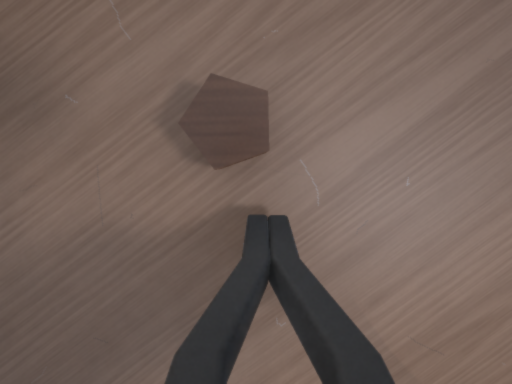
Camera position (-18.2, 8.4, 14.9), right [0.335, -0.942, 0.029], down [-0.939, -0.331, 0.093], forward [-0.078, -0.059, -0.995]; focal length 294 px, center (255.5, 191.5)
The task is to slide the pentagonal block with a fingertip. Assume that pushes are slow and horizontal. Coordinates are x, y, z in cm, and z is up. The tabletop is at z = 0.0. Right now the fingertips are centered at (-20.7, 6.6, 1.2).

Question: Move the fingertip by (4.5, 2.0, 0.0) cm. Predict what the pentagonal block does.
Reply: It slides, and turns counterclockwise by about 35° (seen from above).

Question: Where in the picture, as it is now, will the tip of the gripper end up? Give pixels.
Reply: (259, 124)
